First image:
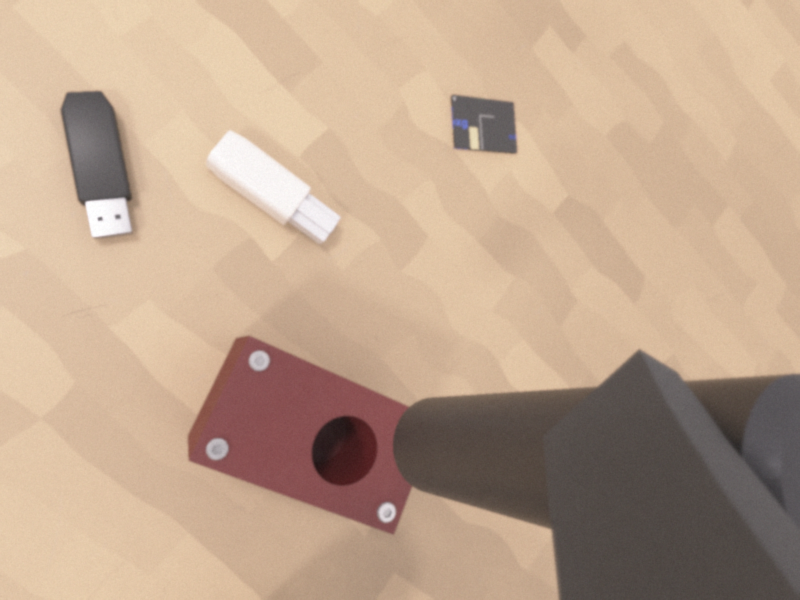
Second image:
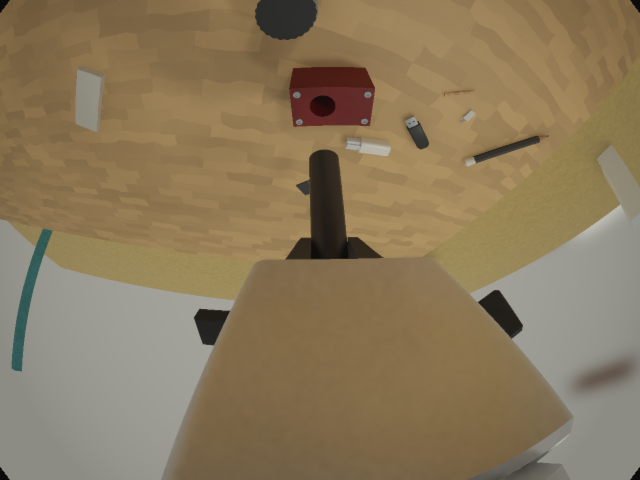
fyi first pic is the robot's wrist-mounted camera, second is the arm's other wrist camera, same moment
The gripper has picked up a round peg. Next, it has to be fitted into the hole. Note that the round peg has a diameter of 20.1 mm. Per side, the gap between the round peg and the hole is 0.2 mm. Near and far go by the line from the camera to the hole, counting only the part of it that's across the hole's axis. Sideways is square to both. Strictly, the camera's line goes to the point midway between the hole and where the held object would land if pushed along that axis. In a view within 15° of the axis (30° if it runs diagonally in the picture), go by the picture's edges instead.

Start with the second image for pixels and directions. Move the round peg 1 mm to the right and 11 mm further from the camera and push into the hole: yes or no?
No. That move goes the wrong way. Swing the round peg's tail end 7° nearer to the camera, pivoting on its tip. Move the round peg 1 mm to the right and 11 mm nearer to the camera. Then push it straight in.
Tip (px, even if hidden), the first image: [431, 443]
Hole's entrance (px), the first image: [345, 450]
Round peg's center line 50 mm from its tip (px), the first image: [592, 461]
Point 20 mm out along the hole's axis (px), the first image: [365, 463]
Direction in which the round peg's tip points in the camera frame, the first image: [-0.39, 0.21, 0.90]
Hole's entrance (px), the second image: [322, 106]
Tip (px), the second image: [323, 157]
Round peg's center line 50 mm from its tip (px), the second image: [327, 223]
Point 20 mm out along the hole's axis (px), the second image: [323, 119]
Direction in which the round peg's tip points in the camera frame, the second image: [-0.04, -0.93, 0.37]
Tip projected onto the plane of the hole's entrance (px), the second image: [321, 117]
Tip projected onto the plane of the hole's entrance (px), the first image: [362, 416]
